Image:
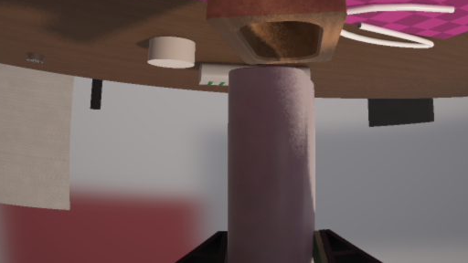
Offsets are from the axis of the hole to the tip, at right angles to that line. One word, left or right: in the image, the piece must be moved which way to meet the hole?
right
